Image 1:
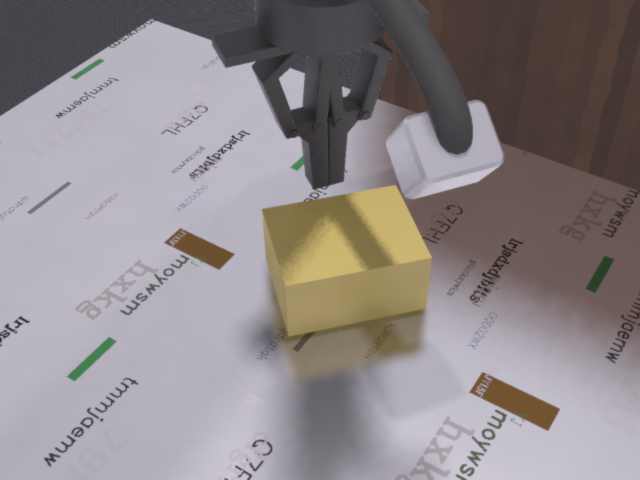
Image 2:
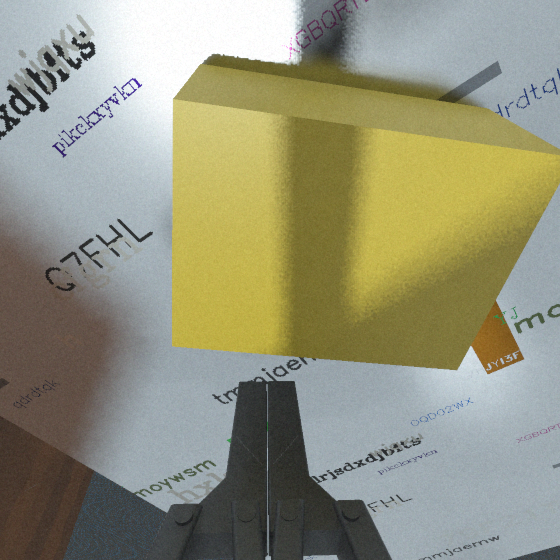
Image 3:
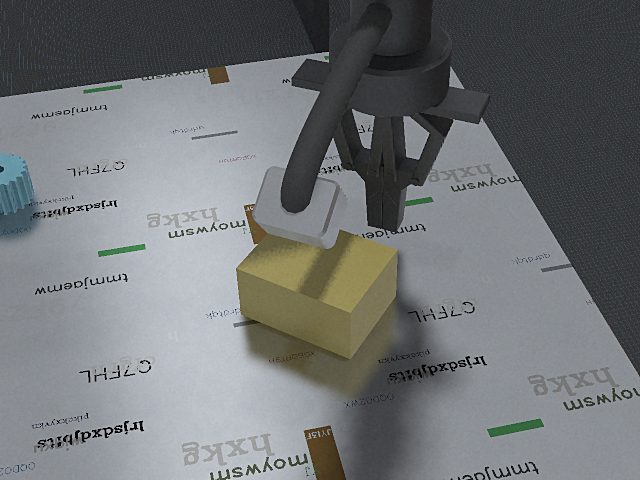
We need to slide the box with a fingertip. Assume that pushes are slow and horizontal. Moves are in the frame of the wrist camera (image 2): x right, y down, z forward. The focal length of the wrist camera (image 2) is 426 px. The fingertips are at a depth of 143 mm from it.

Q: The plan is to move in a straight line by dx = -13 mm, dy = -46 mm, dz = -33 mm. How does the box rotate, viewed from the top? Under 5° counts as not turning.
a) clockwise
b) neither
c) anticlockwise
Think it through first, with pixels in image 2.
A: The push goes from (267, 394) to (211, 252).
In image 2, it goes mostly up.
The center of mass is at (334, 223). Projected to the push's height, it's at (332, 215).
The push's line passes left of the center of mass.
Pushing up, left of the center of mass, turns it clockwise.
Answer: a

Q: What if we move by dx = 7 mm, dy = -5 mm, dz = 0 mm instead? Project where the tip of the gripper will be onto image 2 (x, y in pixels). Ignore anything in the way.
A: (286, 380)

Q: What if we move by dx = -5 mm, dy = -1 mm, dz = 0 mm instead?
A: (252, 393)

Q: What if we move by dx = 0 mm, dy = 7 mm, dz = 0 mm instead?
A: (267, 414)

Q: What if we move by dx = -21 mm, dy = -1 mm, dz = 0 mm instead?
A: (205, 391)
